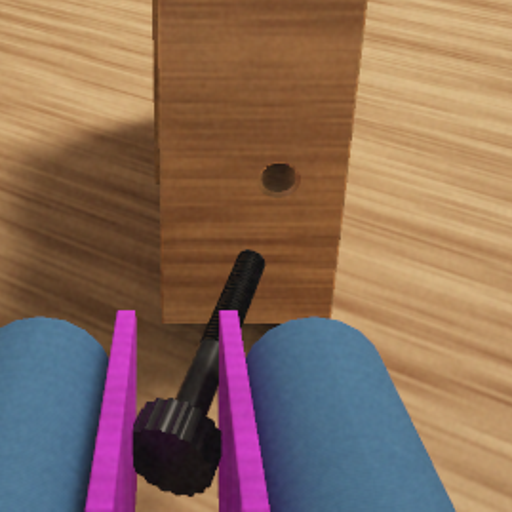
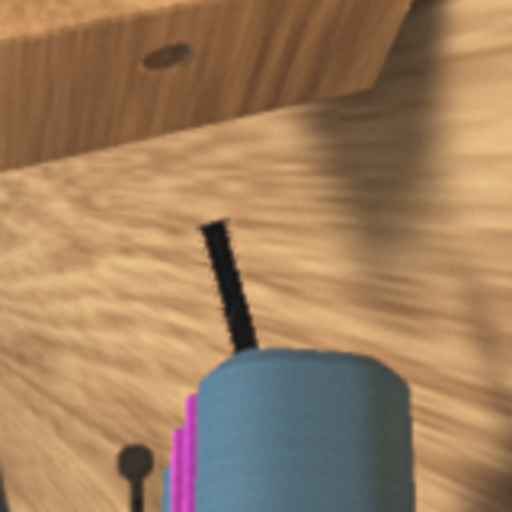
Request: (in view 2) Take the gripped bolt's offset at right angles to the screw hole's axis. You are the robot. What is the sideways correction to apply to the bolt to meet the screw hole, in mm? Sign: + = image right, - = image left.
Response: +1.2 mm

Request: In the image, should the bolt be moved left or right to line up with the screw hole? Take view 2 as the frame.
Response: Right

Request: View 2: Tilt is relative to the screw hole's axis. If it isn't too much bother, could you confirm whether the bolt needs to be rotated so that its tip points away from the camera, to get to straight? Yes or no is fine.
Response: Yes

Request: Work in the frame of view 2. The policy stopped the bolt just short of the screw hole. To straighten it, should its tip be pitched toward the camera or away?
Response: Its tip should be pitched away from the camera.

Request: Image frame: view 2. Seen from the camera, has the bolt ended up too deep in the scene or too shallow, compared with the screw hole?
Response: Too deep

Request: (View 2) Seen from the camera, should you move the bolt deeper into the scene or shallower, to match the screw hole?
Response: Shallower

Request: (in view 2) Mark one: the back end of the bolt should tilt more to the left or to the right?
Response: right
